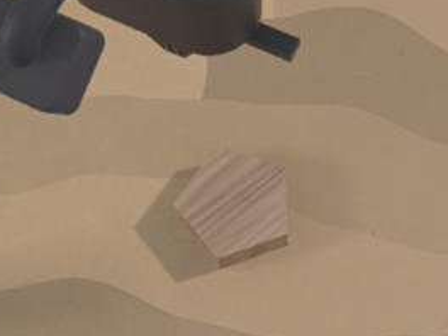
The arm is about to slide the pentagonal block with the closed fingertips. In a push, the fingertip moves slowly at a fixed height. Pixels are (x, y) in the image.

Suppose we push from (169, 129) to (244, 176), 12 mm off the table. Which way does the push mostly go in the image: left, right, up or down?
right

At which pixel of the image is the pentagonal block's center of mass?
(236, 207)

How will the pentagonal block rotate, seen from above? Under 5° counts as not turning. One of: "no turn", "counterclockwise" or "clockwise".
clockwise
